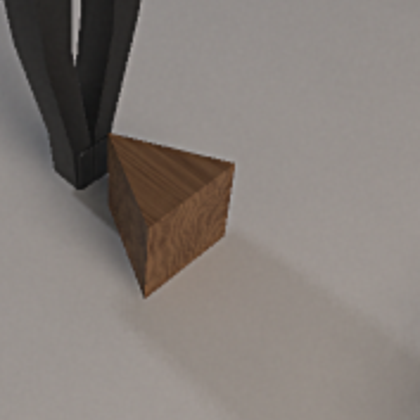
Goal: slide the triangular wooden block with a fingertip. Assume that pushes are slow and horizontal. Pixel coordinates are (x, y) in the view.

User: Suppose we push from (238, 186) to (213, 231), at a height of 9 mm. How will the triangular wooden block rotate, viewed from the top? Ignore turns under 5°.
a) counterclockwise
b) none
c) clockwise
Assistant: c
